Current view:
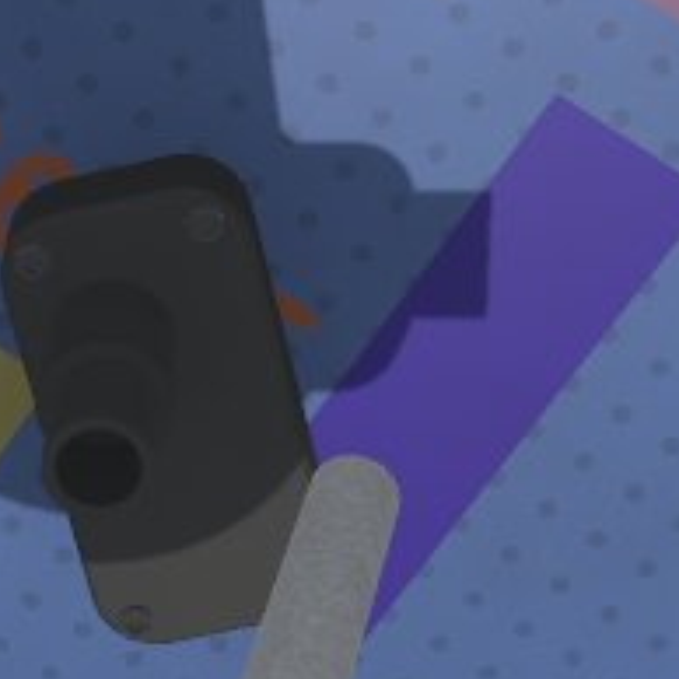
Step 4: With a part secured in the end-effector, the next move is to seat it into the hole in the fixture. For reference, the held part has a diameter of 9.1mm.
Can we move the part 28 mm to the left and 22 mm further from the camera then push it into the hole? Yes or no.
No. Tilt the part's rear end 12° to the right and 3° nearer to the camera, pivoting on its tip. Then make that move, and guide it straight in.
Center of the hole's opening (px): [98, 469]
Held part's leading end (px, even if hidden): [355, 492]
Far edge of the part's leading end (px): [354, 527]
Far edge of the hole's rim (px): [98, 508]
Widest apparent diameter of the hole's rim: 87 px
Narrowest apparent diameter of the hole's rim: 77 px
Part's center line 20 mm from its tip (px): [320, 604]
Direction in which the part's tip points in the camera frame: [0.22, -0.36, 0.91]
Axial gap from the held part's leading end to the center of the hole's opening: 46 mm
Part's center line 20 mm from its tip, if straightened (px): [367, 598]
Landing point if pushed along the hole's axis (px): [334, 304]
